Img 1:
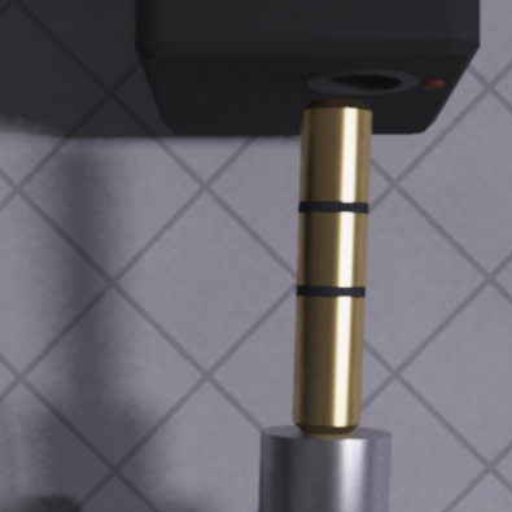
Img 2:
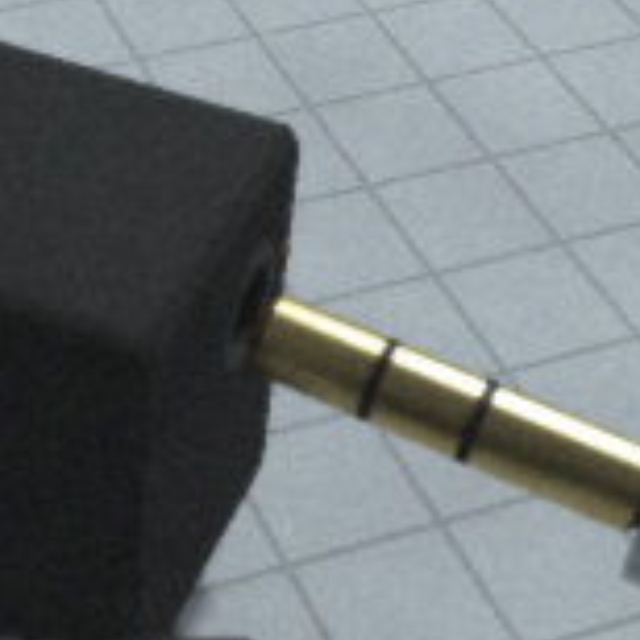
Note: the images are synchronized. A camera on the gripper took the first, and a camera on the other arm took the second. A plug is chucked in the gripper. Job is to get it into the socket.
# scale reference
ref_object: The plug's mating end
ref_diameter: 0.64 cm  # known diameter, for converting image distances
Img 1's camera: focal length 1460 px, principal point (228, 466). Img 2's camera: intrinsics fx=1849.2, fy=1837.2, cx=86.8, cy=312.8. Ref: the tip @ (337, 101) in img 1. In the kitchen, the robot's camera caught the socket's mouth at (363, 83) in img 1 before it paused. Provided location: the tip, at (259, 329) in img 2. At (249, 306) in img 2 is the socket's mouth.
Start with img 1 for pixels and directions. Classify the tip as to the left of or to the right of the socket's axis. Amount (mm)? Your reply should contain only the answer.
2.3 mm left
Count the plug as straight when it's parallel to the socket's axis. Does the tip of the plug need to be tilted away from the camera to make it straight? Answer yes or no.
yes
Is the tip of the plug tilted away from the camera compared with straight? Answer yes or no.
no
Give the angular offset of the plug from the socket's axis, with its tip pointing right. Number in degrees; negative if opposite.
2
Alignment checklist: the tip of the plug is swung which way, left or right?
right
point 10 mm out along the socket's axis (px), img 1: (362, 194)
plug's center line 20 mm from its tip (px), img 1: (329, 324)
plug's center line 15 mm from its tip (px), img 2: (451, 410)
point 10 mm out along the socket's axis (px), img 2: (377, 348)
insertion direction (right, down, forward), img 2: [-0.90, -0.31, 0.31]
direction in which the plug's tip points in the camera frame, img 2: [-0.89, -0.39, 0.26]
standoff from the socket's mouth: 1.7 mm
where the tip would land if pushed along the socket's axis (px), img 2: (238, 322)
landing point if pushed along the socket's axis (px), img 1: (337, 82)
